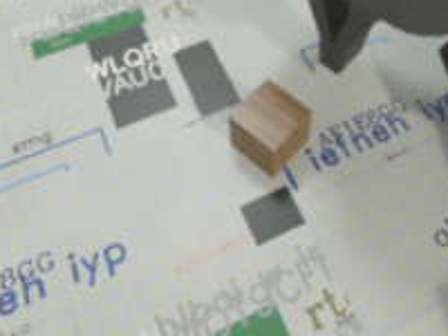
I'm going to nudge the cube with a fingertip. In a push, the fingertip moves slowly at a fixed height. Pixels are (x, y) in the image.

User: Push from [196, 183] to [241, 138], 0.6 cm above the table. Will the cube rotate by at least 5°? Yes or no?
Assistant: Yes
